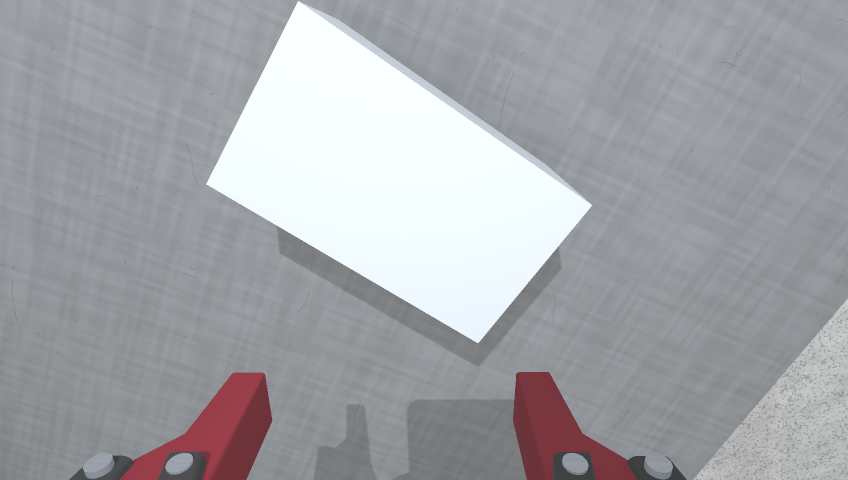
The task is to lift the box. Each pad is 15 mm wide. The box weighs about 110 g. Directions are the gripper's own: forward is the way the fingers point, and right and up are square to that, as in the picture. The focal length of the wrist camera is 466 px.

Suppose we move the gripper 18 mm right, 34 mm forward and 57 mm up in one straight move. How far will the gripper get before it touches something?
All the way
